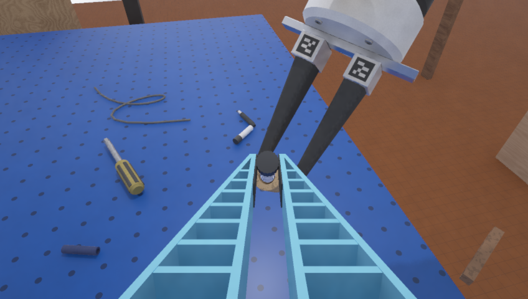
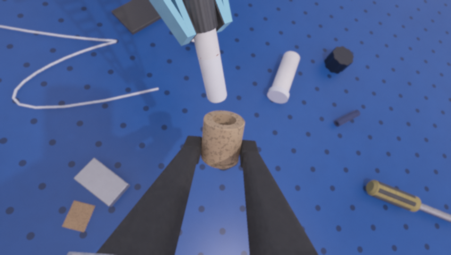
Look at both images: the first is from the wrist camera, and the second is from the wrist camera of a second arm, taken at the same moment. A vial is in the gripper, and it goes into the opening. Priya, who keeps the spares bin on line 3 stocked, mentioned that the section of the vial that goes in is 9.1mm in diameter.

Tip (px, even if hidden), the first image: [267, 175]
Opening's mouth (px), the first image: [266, 175]
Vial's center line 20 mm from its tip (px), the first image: [267, 170]
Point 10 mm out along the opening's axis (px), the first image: [261, 173]
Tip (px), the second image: [217, 97]
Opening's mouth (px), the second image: [224, 119]
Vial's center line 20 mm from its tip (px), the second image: [209, 58]
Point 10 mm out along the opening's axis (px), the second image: [226, 100]
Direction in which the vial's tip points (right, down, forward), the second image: [0.15, 0.75, 0.65]
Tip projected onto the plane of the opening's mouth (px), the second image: [215, 119]
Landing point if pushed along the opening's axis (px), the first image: [273, 177]
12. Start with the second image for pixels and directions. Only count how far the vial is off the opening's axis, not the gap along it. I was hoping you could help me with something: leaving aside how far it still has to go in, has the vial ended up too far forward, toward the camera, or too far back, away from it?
forward
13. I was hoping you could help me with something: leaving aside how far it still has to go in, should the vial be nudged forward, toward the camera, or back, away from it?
back
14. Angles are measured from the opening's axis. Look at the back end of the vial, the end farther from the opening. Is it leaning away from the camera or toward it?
Toward it
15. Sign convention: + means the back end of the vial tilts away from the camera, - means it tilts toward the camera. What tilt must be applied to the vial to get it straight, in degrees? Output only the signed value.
+13
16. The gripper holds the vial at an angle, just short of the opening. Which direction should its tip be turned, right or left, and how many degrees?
Left, 14 degrees
